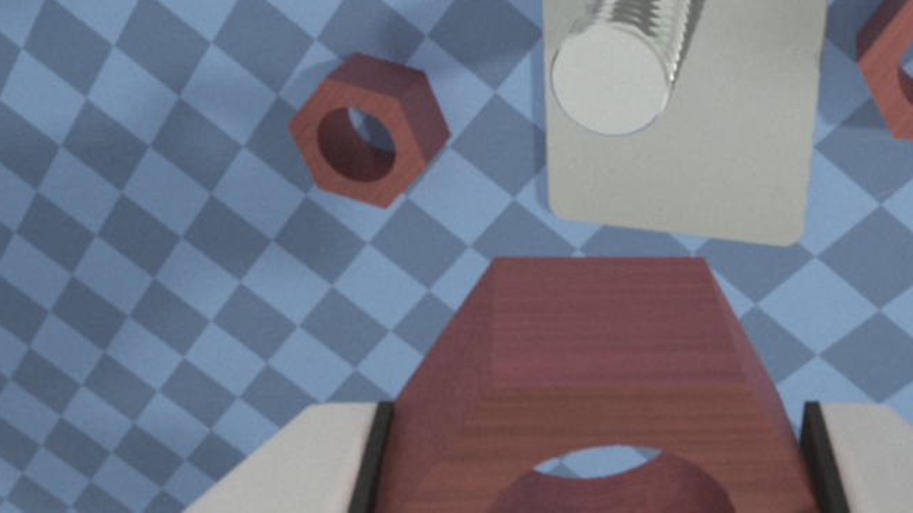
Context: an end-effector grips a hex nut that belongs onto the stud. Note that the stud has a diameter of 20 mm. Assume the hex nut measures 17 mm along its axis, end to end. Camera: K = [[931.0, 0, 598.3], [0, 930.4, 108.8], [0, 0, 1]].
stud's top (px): (608, 83)
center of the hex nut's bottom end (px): (590, 396)
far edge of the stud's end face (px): (589, 129)
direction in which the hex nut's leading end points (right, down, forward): [-0.09, -0.42, 0.90]
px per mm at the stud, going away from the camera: 5.7
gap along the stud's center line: 64 mm
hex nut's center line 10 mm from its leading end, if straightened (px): (563, 477)
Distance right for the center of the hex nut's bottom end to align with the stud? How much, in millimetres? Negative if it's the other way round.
-13
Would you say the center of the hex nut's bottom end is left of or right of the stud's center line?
right
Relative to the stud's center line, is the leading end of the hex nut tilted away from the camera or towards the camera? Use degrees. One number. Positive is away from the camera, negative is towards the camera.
7.5
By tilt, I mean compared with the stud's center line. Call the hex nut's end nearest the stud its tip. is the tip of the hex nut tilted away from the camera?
yes
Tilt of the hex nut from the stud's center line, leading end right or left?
left
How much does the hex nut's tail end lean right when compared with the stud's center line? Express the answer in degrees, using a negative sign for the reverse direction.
16.6
